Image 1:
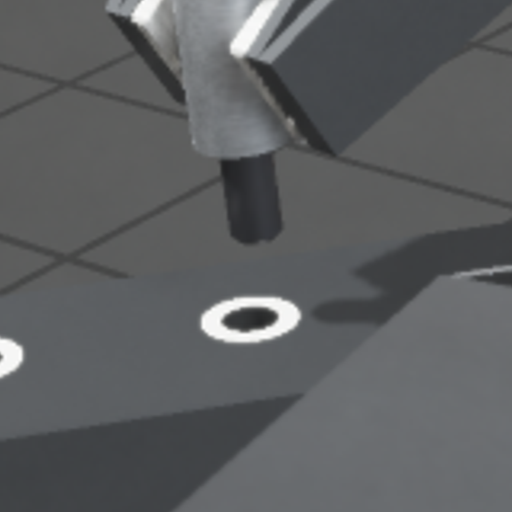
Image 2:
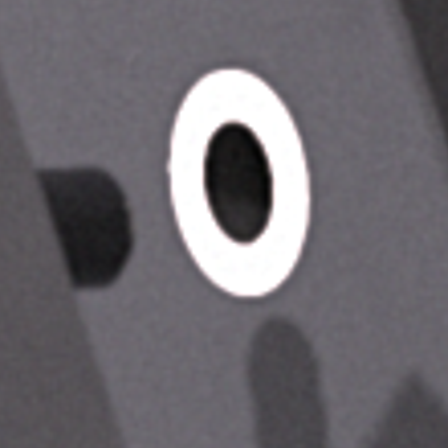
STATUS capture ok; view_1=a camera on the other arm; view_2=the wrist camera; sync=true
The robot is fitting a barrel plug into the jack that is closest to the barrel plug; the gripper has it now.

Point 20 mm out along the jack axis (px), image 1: (232, 142)
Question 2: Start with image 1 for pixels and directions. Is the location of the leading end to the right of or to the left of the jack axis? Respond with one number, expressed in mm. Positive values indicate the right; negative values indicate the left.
1.6
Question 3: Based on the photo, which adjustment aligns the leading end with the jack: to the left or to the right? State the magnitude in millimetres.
Left, 1.6 mm
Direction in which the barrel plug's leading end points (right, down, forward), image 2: [0.86, 0.01, 0.52]
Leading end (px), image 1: (257, 237)
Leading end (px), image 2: (110, 226)
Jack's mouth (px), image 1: (250, 319)
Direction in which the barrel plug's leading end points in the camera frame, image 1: [0.10, 0.90, 0.42]
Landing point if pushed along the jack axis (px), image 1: (264, 312)
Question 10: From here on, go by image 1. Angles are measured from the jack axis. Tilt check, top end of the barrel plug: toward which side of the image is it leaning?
Left
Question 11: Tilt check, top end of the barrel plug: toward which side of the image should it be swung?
Right
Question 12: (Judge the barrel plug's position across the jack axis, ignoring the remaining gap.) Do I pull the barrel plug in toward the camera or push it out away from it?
Pull it in toward the camera, 1.3 mm.
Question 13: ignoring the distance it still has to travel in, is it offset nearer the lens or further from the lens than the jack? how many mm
further from the lens, 1.3 mm
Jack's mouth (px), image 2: (238, 182)
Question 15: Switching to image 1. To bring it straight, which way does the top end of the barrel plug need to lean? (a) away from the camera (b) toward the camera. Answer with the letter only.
b
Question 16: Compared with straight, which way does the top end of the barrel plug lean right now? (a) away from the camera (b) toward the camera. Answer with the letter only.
a
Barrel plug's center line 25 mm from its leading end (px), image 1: (225, 7)
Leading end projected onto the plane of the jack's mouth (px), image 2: (262, 208)
